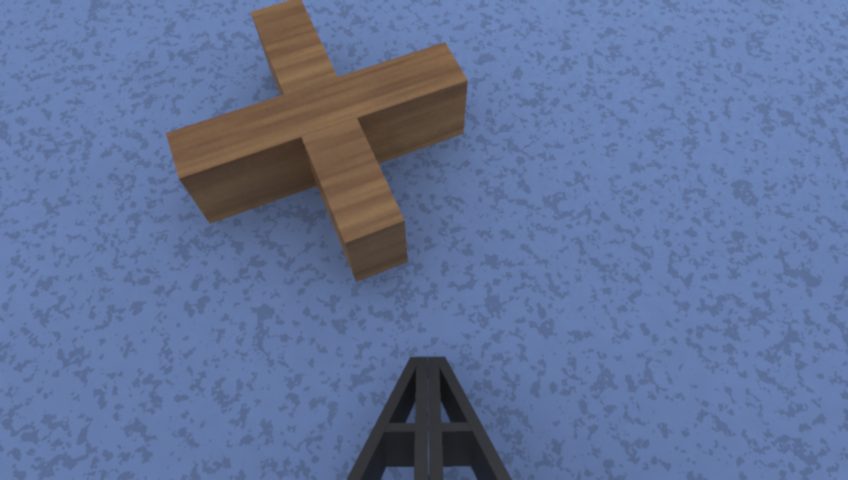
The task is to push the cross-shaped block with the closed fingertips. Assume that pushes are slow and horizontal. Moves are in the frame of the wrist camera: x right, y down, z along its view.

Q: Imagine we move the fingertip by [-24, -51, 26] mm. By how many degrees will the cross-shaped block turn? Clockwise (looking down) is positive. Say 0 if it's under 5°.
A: 0
